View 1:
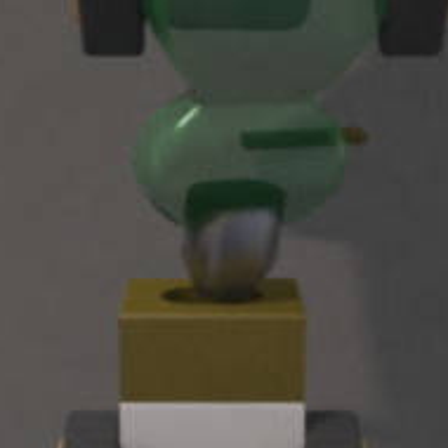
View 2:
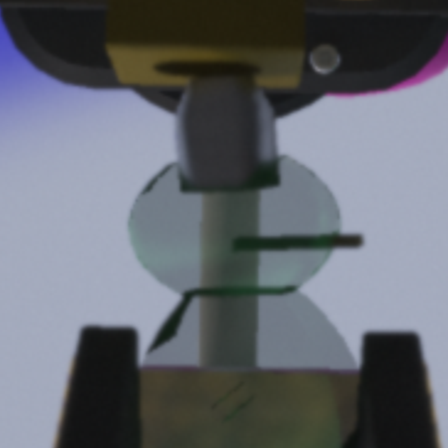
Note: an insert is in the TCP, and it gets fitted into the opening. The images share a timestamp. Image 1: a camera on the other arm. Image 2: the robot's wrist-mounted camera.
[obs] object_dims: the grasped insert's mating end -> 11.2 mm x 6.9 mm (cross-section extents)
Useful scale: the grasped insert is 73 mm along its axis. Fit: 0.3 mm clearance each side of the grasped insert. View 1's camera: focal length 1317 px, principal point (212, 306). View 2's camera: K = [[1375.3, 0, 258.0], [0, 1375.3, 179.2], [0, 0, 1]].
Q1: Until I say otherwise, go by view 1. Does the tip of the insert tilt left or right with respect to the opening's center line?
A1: left
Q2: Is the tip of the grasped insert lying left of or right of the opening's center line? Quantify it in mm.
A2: right, 1.4 mm
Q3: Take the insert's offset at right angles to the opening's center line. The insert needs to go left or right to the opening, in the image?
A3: Left
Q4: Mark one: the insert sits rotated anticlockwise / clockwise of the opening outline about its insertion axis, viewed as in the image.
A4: anticlockwise
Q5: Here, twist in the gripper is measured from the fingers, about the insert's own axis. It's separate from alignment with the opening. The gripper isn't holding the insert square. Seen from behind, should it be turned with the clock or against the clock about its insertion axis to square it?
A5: It should be turned with the clock.
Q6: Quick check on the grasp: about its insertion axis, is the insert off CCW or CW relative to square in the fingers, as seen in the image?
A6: CCW
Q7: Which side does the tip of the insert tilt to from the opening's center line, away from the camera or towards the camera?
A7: away
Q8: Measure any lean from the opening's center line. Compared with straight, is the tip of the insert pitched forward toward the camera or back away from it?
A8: The tip is pitched back away from the camera.
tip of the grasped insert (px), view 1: (224, 288)
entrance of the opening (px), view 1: (212, 295)
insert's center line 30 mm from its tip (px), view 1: (256, 35)
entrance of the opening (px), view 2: (207, 69)
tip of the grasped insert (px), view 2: (220, 76)
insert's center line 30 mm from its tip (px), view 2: (244, 350)
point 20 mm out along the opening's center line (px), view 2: (202, 254)
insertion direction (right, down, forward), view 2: [0.02, -0.99, 0.16]
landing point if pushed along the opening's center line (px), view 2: (220, 69)
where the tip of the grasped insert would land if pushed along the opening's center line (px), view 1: (224, 295)
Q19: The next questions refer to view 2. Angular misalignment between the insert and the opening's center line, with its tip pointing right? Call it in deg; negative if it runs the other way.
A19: -6
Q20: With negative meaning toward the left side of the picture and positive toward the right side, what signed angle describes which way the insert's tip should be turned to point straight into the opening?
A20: +6°
